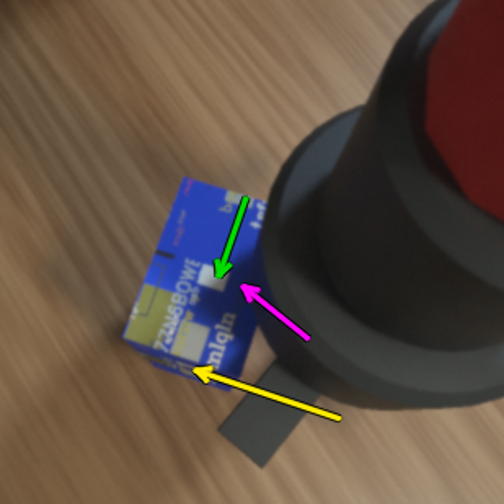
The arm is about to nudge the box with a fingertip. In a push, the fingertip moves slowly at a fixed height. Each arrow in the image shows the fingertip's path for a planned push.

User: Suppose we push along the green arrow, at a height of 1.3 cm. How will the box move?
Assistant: It slides along with almost no turn.
